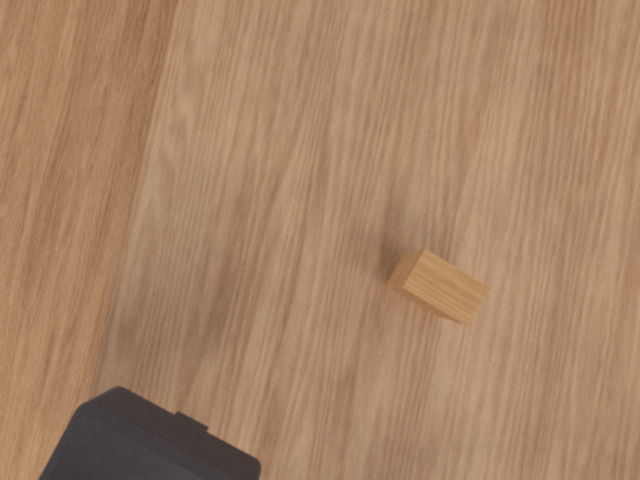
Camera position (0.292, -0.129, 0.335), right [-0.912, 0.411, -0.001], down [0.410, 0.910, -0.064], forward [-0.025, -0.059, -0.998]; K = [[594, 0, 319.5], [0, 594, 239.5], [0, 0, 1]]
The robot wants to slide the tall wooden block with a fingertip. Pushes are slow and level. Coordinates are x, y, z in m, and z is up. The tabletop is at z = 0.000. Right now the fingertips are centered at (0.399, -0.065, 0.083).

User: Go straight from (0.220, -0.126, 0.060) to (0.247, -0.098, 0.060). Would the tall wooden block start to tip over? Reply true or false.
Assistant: true
